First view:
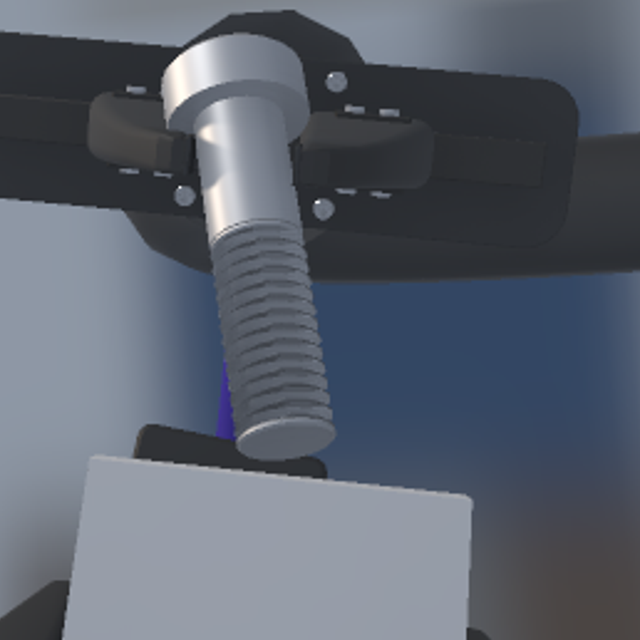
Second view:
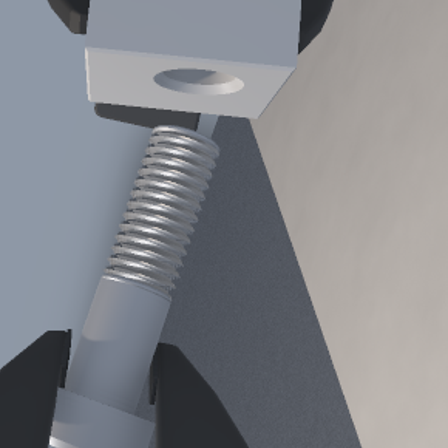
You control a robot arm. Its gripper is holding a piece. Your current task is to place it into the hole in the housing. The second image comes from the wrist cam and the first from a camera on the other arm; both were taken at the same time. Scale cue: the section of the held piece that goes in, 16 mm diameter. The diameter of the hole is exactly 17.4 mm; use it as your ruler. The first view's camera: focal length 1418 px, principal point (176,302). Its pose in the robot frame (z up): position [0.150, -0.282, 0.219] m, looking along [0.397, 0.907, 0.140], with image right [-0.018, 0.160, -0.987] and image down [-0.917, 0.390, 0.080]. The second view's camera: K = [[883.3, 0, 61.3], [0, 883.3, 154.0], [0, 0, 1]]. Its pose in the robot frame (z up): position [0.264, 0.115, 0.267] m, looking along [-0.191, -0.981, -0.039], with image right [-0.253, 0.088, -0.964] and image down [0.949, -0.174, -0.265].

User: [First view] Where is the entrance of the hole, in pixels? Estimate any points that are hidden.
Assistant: (296,533)
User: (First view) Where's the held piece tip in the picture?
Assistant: (286,443)
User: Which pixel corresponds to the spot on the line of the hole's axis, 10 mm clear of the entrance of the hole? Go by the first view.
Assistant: (303,464)
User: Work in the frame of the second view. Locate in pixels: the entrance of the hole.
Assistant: (198,82)
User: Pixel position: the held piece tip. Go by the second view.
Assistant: (186,139)
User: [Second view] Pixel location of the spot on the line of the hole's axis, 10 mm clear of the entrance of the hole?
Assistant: (194,123)
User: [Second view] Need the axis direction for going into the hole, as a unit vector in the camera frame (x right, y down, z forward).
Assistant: [0.12, -0.98, 0.18]
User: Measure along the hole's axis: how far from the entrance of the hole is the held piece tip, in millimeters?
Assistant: 17 mm
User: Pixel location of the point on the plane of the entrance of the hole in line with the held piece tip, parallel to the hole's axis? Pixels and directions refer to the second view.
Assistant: (193,66)
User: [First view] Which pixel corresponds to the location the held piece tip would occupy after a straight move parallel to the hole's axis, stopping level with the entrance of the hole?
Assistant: (276,550)
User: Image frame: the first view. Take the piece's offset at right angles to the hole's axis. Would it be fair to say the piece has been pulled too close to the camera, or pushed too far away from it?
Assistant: pushed
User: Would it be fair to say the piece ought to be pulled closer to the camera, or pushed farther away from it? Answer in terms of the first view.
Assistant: pulled
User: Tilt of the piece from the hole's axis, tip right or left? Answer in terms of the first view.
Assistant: Right
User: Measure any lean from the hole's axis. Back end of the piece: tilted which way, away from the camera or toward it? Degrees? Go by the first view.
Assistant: Away from the camera, 4°
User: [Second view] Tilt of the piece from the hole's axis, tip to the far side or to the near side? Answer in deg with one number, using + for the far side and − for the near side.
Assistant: 5
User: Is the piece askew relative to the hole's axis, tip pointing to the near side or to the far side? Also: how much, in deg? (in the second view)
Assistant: 5° to the far side
